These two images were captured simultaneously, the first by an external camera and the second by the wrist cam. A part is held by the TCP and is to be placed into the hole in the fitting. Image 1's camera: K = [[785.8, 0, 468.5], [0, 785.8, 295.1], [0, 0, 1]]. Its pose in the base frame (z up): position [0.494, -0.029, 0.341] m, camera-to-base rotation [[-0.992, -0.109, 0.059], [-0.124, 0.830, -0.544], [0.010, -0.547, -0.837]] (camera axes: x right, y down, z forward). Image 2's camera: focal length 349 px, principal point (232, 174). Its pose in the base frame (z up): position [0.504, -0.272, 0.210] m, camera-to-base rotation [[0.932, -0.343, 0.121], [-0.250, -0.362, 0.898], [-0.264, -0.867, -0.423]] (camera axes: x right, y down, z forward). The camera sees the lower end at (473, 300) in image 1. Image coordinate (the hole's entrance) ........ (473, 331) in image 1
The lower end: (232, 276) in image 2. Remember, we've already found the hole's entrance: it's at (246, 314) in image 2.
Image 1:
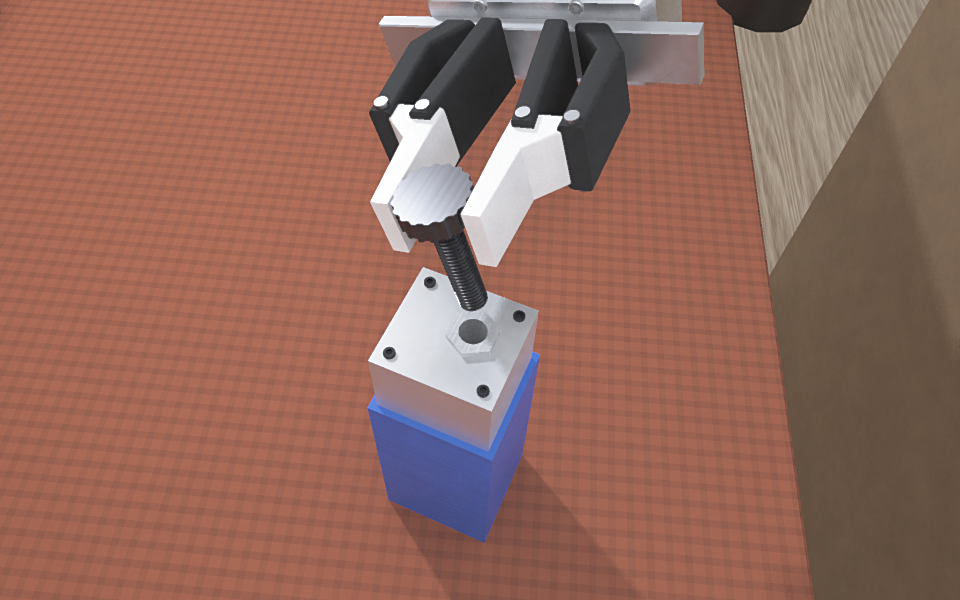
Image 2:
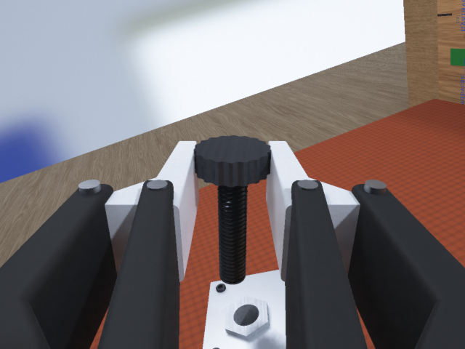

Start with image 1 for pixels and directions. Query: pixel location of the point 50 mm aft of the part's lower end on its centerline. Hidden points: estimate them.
(431, 194)
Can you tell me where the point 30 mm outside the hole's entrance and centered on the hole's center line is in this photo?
(474, 283)
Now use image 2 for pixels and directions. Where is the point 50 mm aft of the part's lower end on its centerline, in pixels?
(232, 149)
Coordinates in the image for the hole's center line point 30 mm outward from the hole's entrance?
(225, 256)
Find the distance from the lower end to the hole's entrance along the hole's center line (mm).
20.4 mm
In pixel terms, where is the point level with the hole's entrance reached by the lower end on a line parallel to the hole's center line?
(246, 314)
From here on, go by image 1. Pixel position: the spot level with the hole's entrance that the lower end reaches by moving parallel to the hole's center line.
(472, 331)
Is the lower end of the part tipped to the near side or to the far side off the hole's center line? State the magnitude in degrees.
Near side, 5°
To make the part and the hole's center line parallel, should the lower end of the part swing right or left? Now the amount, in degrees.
Left, 15°
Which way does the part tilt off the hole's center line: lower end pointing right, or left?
Right
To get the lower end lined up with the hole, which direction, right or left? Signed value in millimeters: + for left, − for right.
-0.1
